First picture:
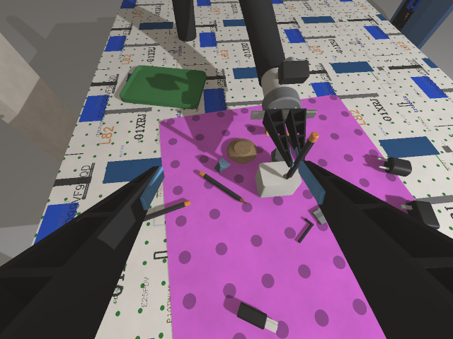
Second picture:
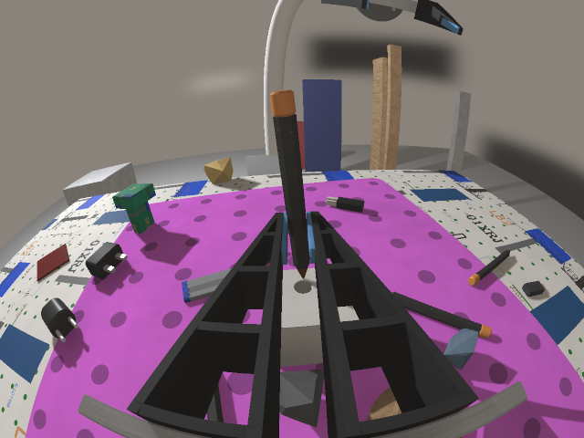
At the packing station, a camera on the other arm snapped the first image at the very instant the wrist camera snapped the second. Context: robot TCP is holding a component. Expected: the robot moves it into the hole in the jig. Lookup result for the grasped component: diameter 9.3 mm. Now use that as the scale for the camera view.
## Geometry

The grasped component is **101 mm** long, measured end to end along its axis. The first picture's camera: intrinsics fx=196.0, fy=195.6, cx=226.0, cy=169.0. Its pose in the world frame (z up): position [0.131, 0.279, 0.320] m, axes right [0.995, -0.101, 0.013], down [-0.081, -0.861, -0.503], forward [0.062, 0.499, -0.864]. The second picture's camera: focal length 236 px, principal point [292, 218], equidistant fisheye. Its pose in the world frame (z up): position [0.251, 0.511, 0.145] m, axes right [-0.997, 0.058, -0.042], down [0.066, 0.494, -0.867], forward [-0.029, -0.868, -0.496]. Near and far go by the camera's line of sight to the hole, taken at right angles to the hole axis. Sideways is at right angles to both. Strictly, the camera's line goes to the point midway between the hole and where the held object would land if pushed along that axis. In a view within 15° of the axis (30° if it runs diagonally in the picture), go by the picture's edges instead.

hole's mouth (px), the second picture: [303, 286]
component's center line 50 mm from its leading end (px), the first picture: [298, 160]
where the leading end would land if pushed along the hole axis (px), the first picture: [286, 179]
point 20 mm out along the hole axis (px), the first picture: [289, 169]
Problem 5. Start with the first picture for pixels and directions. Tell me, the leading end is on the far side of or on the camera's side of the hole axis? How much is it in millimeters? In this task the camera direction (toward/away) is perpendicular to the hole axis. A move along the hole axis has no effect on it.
camera's side, 5.4 mm
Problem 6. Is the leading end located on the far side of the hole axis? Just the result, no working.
no
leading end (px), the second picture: [303, 278]
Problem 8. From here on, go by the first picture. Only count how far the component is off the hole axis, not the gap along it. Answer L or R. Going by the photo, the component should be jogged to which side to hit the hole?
L
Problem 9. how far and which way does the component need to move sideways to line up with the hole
3.7 mm left
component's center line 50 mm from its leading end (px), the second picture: [295, 205]
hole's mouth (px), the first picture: [285, 175]
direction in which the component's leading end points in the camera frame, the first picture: [-0.07, 0.56, 0.83]
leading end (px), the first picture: [286, 179]
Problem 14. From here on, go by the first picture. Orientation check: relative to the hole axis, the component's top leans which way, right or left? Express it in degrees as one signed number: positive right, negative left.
0.8
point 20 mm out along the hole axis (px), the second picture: [302, 260]
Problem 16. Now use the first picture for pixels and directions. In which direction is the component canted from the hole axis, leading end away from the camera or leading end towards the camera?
towards
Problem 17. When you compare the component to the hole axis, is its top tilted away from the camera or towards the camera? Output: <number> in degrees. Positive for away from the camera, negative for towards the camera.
5.0
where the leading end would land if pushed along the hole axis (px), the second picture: [303, 278]
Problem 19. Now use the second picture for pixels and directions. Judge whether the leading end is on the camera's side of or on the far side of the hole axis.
far side
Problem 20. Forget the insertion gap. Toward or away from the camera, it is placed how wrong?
Too far away from the camera
